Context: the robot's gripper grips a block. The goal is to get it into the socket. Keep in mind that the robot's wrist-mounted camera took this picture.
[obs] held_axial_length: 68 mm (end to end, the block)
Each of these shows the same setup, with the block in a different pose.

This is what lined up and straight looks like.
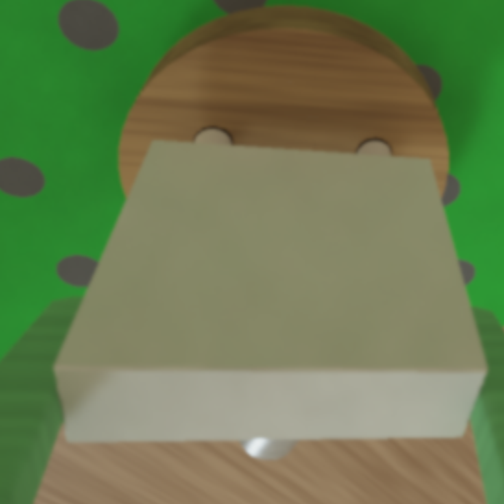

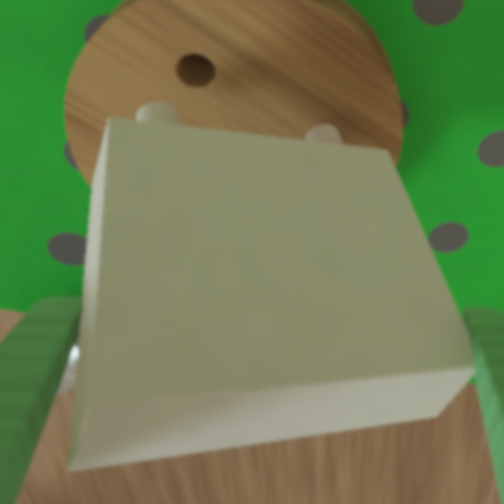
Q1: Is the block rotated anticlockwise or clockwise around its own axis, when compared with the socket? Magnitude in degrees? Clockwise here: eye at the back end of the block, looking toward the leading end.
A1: anticlockwise, 19°

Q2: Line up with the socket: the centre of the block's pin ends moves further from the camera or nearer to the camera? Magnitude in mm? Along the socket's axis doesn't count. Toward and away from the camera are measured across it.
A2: further, 0.3 mm

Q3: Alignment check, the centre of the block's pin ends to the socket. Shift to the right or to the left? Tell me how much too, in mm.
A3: right, 4.2 mm

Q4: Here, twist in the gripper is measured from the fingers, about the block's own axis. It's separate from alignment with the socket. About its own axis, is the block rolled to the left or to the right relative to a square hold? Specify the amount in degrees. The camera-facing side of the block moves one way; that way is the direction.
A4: right, 15°

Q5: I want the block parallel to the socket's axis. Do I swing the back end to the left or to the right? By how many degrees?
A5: left, 14°

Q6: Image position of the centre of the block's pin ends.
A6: [245, 126]

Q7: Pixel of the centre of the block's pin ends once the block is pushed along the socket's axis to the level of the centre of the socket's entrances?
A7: [248, 112]

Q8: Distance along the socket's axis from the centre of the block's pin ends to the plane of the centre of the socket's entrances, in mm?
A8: 6.4 mm

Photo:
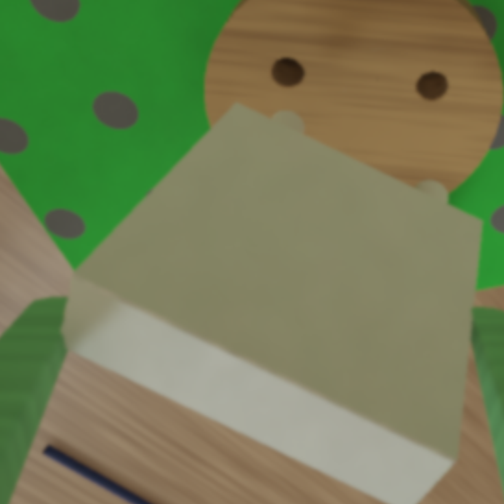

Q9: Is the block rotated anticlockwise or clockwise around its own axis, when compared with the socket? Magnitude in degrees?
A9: clockwise, 16°

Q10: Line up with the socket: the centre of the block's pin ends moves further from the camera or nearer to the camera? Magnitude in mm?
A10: nearer, 11.6 mm

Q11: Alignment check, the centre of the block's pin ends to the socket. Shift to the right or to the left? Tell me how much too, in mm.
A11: left, 0.7 mm

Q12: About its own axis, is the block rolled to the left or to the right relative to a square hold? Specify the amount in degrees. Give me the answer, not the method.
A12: right, 14°

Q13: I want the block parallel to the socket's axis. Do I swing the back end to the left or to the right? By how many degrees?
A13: right, 13°

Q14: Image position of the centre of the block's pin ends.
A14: [360, 158]

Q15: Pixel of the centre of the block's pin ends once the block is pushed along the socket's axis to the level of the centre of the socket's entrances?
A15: [361, 115]

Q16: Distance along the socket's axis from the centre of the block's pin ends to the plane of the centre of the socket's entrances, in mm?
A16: 20.9 mm

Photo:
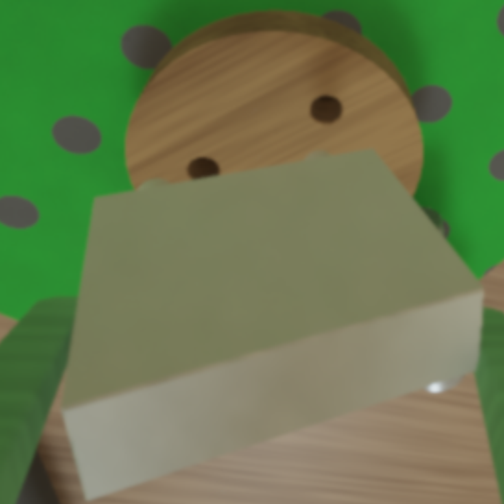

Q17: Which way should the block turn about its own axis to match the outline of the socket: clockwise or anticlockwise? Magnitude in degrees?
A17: anticlockwise, 29°

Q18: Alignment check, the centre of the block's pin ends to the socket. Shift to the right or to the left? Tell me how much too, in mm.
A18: right, 4.4 mm

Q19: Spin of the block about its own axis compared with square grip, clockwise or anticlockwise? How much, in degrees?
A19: anticlockwise, 9°

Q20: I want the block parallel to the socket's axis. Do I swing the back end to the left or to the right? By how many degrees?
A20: left, 13°

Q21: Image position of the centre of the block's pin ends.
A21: [240, 178]

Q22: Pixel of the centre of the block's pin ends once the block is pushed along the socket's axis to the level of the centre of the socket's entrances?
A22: [247, 138]

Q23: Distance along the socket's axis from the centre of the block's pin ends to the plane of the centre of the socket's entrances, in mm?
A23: 17.7 mm
